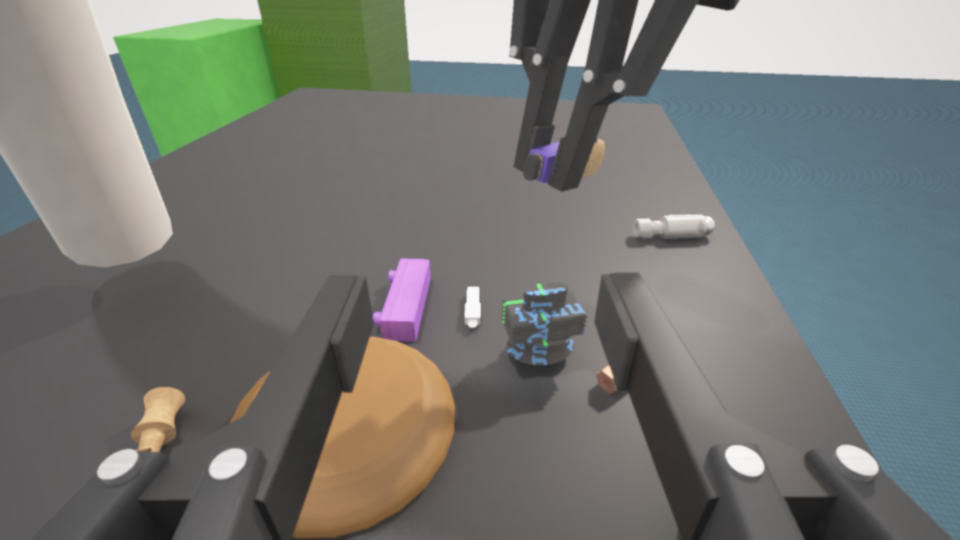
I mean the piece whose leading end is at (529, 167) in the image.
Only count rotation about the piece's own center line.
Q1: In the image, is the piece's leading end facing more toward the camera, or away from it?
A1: toward
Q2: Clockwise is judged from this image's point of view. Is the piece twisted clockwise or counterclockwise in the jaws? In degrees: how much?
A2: counterclockwise, 4 degrees
